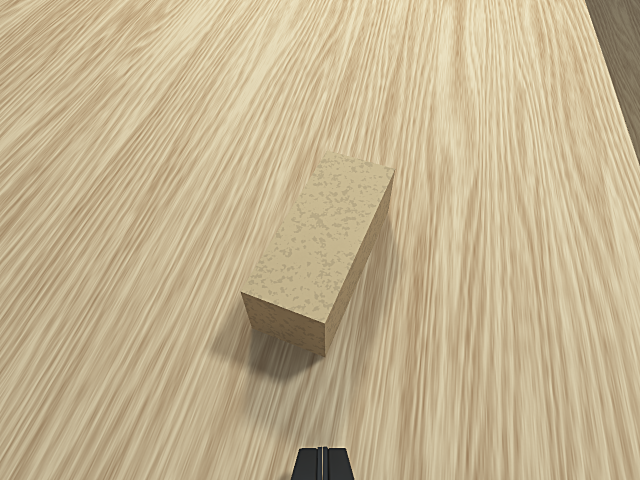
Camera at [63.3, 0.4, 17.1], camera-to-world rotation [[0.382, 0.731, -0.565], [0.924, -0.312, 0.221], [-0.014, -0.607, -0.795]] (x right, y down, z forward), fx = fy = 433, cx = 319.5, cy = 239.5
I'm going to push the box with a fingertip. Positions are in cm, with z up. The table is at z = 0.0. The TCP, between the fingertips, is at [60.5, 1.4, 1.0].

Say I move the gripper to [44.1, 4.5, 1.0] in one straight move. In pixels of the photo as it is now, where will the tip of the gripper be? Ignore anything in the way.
[261, 143]

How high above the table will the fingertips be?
1.0 cm

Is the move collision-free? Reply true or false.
false
